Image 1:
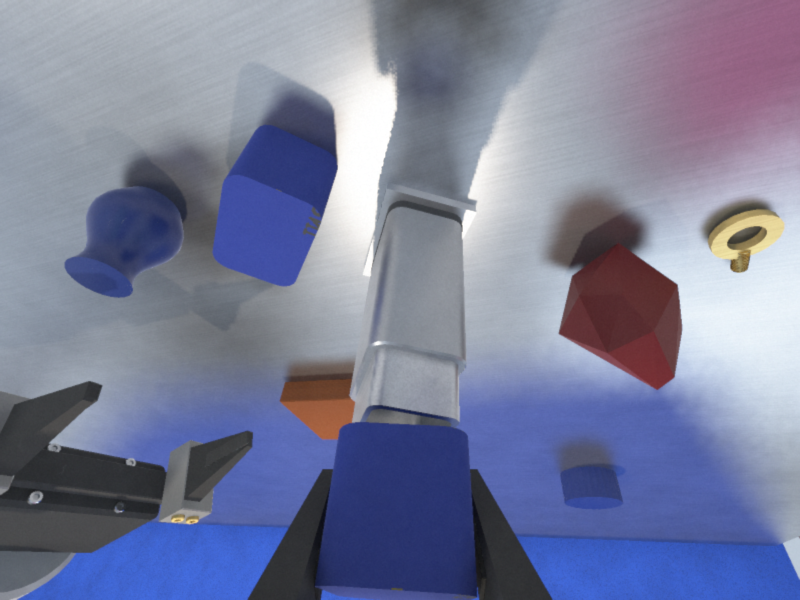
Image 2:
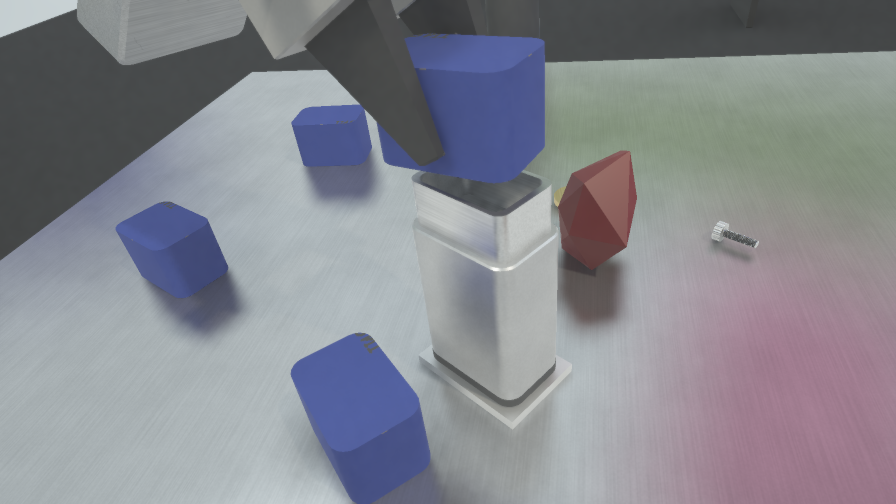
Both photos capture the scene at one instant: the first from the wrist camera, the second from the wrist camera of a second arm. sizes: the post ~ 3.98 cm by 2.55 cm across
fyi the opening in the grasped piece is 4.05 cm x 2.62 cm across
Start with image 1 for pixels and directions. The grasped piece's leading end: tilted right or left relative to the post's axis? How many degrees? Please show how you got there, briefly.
Leading end at (403, 456)
30 mm back along its center line: (396, 594)
If it were straight, that would be at (393, 594)
The difference has a component of 3.4 px right
At about 4.48 px/mm, that's 3.4 / 4.48 = 0.8 mm
Its rear end leans asin(0.8 / 30) = 2° that way, so its leading end points left
=> left, 2 degrees
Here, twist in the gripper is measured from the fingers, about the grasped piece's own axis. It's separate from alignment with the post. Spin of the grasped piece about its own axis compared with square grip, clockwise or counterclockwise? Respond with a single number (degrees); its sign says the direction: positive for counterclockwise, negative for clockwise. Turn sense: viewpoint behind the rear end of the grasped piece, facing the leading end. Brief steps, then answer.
Across its leading end, its midline runs from (347, 453) to (460, 459)
Square in the fingers, that would run from (347, 453) to (460, 459)
So it's rolled about 0°
=> 0
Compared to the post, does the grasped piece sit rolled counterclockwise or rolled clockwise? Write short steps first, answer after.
Across its leading end, its midline runs from (347, 453) to (460, 459)
Matched to the post, that would run from (347, 448) to (456, 463)
So it's rolled about 15° counterclockwise
=> counterclockwise
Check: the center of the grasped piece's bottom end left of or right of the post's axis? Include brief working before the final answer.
Leading end at (403, 456), post at (398, 436)
Gap along the axis ≈ 7.5 mm
Pushed straight on, it lands at (405, 429)
Its miss has a component of 6.5 px right
Scale that way ≈ 3.44 px/mm
Offset = 6.5 / 3.44 = 1.9 mm
=> right
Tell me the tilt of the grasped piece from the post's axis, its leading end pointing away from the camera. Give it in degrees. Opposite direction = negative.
1
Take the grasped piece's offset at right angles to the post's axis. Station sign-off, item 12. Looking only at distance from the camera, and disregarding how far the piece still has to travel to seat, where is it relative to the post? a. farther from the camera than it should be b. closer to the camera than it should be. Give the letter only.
b
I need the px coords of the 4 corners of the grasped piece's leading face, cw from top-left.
(335, 420), (471, 426), (452, 482), (355, 477)
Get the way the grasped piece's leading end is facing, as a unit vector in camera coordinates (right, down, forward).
[0.05, -0.77, 0.64]
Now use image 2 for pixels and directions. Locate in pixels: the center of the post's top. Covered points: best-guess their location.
(479, 179)
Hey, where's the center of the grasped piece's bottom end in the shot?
(463, 152)
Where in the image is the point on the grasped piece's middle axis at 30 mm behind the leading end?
(453, 52)
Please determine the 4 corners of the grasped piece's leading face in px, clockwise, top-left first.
(375, 163), (428, 124), (551, 141), (508, 186)
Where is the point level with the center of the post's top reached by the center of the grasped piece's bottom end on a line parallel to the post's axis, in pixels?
(465, 173)
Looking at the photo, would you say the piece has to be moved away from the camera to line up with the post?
No
